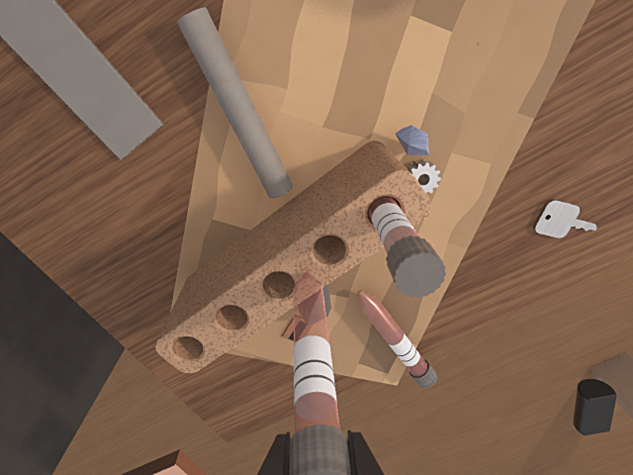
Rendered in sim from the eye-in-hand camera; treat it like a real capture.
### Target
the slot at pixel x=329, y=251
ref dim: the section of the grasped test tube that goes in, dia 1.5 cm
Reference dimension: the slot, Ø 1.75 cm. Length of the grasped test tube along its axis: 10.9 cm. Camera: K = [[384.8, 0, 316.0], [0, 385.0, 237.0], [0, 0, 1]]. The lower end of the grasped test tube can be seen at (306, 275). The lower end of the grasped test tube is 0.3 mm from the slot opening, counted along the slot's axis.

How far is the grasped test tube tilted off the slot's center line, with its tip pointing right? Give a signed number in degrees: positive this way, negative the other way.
-0.2
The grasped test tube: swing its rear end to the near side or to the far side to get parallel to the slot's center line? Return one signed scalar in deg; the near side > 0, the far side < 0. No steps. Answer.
3.5
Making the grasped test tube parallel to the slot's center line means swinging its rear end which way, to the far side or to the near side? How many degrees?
3.5° to the near side
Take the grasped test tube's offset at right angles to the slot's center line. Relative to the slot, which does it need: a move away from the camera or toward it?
toward
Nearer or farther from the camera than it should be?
farther
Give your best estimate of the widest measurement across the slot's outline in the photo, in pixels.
33
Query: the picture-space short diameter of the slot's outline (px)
29
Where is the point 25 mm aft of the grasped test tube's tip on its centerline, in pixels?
(308, 304)
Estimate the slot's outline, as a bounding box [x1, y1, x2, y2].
[313, 236, 346, 266]
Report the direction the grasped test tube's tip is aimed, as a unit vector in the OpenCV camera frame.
[-0.06, -0.48, 0.87]
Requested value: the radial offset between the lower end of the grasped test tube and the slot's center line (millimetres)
18.4
